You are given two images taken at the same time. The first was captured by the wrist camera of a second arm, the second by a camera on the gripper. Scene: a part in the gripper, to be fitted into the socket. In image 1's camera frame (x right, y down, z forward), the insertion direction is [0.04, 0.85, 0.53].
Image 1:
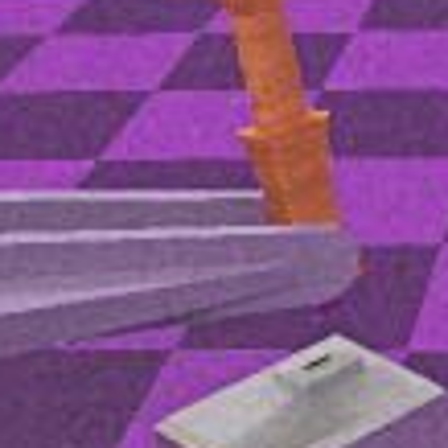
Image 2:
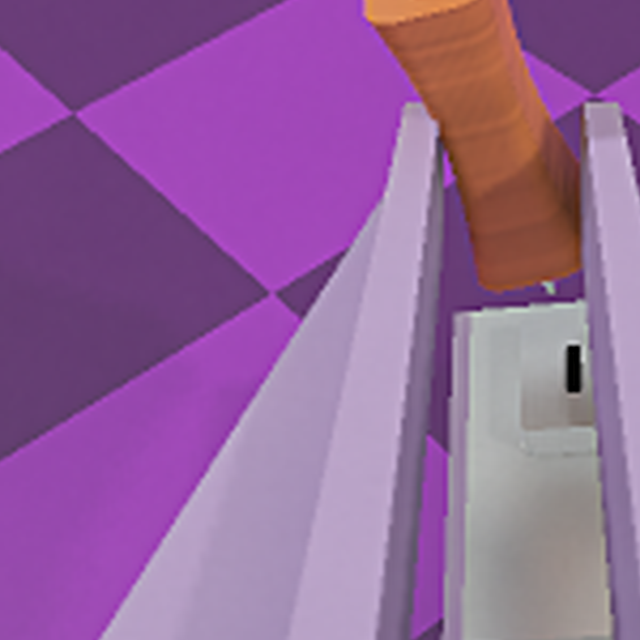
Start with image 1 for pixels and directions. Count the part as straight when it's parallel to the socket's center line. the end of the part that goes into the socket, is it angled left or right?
right
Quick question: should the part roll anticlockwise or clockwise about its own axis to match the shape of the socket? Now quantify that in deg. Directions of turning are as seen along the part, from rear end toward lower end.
0°
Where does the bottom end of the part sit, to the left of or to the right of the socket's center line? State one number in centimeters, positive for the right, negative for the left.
0.2
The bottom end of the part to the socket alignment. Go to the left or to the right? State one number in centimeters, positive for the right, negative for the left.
-0.2
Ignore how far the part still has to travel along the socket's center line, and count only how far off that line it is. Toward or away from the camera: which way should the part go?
Toward the camera
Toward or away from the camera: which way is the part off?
Away from the camera
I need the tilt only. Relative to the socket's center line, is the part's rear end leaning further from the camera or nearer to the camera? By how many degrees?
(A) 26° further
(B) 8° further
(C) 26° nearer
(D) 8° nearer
B
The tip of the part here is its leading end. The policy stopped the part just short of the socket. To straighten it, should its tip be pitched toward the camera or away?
Its tip should be pitched away from the camera.
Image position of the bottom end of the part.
x=328, y=314
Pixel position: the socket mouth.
x=318, y=362
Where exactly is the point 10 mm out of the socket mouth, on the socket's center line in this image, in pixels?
x=310, y=306
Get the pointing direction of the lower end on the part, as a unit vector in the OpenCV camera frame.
[0.16, 0.89, 0.42]
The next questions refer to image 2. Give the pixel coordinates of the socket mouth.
x=573, y=368
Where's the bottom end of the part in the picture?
x=552, y=275
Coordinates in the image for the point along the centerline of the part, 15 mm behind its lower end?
x=495, y=131
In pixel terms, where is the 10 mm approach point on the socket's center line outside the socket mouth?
x=559, y=275
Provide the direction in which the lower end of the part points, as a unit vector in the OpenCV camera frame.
[0.29, 0.78, 0.56]
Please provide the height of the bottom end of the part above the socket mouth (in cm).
0.7
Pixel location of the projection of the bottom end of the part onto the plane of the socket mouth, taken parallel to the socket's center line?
x=562, y=336
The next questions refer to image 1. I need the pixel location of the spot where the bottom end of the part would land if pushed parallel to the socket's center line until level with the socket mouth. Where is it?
x=333, y=351
